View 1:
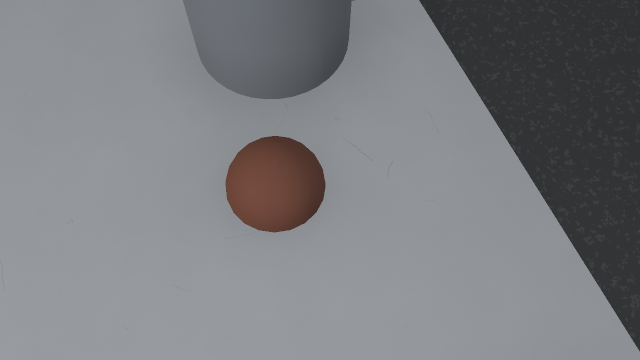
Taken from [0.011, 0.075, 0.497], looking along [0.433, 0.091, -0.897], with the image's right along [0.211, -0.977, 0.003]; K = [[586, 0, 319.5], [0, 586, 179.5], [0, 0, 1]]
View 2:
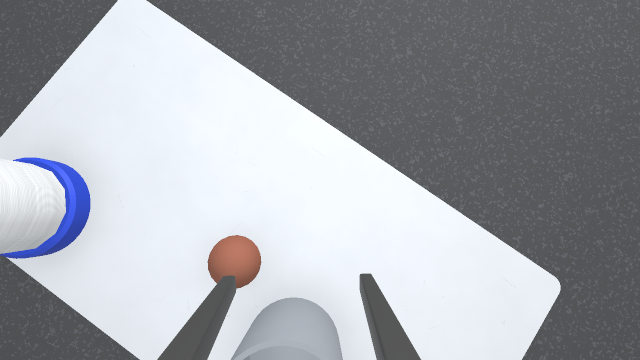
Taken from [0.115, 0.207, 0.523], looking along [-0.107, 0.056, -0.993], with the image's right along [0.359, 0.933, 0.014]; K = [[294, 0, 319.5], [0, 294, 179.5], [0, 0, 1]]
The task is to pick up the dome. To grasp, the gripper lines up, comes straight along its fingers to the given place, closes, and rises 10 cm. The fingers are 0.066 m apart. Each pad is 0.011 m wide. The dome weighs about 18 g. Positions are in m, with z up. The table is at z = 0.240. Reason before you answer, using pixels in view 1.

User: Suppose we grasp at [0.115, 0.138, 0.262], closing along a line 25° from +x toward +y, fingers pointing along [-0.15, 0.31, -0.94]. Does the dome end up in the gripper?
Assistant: Open fingertips: [217, 120] and [242, 250]
Their height above the table: 0.022 m
Way in: clear.
Between the pads: nothing. They close 0.002 m to the side of it.
Answer: No.
